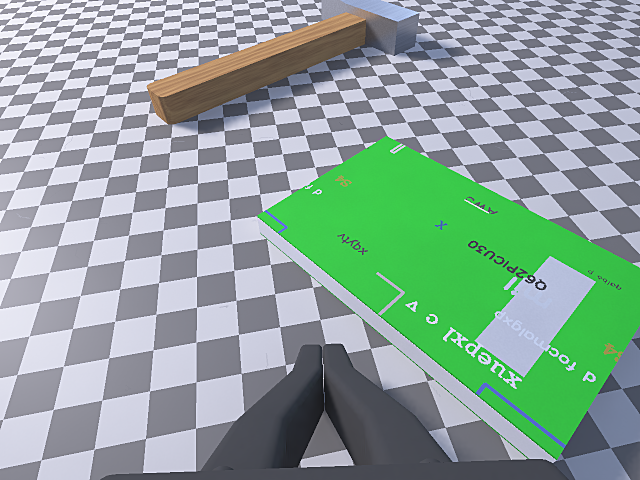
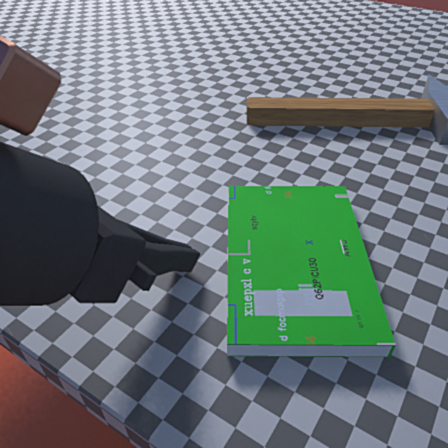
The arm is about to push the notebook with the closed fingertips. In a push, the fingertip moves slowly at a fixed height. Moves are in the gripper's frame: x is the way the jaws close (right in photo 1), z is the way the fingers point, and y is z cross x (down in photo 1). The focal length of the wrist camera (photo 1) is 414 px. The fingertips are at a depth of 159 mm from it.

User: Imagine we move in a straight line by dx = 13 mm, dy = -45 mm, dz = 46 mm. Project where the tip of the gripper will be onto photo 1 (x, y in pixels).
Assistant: (344, 239)

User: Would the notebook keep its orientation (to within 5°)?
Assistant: No

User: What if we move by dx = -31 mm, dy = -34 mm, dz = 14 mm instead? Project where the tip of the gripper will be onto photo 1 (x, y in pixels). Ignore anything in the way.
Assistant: (245, 275)
